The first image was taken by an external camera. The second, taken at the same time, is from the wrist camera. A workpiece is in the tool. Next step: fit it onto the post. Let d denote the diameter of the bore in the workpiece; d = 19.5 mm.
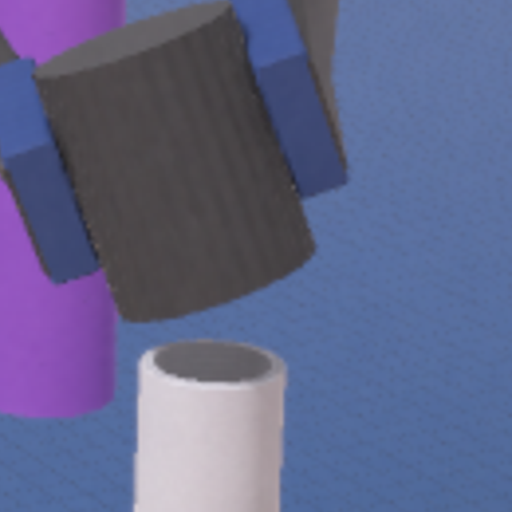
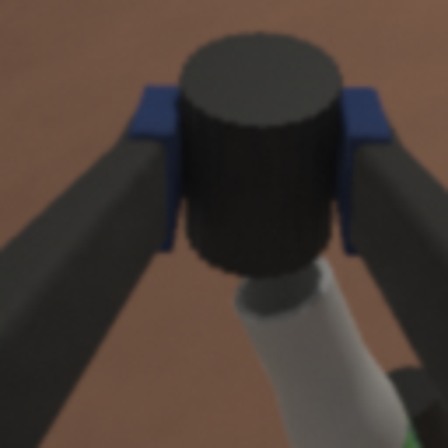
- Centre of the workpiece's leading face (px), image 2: [258, 225]

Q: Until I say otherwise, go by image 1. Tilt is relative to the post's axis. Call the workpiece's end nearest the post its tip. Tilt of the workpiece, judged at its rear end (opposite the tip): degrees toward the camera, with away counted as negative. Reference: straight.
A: -5°

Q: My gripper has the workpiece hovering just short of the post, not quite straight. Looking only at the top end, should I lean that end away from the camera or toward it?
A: Toward the camera.
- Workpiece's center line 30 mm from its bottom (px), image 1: [135, 49]
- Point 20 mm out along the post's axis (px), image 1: [219, 205]
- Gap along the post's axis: 11.2 mm
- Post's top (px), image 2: [281, 285]
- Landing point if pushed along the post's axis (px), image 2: [281, 274]
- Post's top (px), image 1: [212, 362]
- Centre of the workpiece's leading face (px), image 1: [218, 282]
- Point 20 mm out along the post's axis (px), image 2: [239, 195]

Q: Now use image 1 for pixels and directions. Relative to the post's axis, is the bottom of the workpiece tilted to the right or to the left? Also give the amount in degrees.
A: Right, 21 degrees

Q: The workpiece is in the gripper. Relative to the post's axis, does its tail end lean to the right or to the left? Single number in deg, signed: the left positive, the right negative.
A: 21
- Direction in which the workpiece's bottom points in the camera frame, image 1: [0.34, 0.91, 0.24]

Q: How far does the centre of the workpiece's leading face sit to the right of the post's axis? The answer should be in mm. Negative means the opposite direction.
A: 0.2
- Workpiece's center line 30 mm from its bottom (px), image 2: [260, 83]
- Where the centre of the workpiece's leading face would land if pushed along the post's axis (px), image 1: [214, 369]

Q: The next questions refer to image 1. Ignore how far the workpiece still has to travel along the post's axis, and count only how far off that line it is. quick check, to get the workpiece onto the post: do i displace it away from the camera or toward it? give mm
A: away from the camera, 2.7 mm
